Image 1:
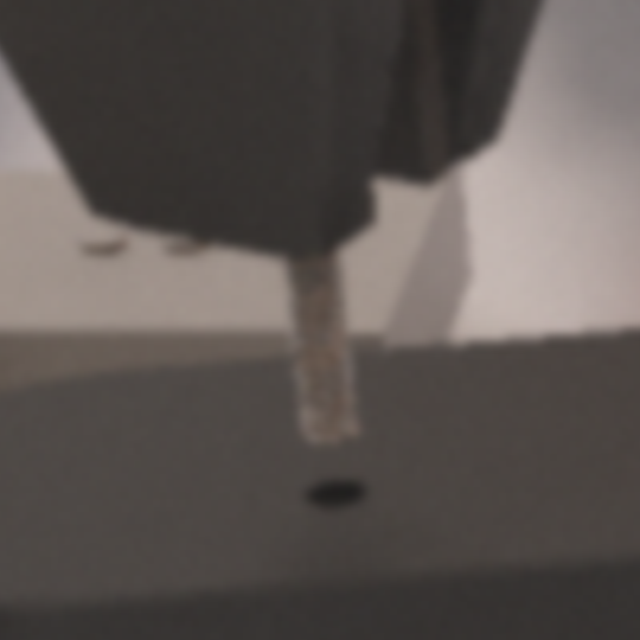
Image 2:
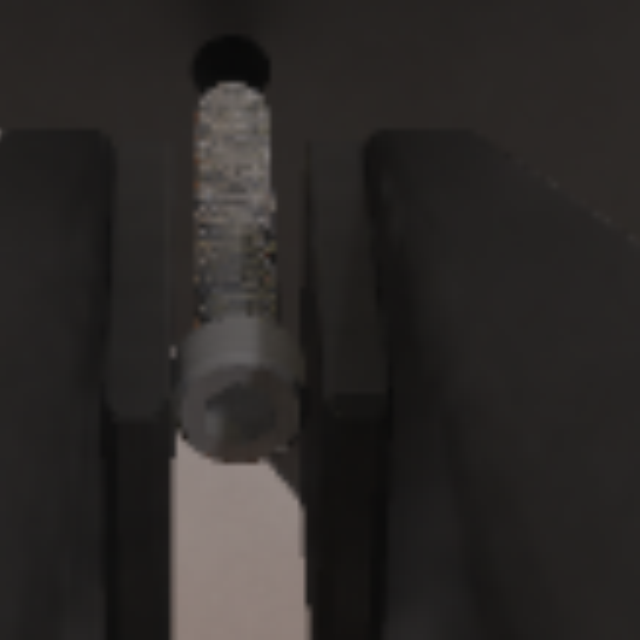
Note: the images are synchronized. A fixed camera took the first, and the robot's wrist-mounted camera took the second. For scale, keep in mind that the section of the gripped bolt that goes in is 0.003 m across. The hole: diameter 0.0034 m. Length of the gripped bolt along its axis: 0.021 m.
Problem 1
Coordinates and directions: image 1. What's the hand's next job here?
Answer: It's lined up and straight, so guide it straight in.
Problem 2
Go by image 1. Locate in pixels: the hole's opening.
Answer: (336, 493)
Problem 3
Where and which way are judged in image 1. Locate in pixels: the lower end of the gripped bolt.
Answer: (330, 431)
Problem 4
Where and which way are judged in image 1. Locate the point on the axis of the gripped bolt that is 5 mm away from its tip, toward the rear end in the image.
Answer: (321, 346)
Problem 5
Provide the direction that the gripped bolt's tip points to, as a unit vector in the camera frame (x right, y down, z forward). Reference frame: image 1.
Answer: [-0.01, 0.91, 0.42]
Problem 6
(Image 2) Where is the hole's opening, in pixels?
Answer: (230, 70)
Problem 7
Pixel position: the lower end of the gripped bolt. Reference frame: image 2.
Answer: (232, 113)
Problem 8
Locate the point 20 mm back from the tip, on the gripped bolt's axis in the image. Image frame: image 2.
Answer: (239, 398)
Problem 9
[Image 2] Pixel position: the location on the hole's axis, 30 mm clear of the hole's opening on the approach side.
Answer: (242, 512)
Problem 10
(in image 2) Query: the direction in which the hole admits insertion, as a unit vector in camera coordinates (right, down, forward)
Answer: [0.00, -0.50, 0.87]
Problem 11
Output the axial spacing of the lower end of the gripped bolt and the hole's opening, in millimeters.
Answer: 3.7 mm
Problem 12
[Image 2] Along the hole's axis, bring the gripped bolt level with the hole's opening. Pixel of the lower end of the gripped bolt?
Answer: (230, 70)
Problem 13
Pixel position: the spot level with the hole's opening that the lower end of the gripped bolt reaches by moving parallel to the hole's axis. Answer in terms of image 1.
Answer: (336, 493)
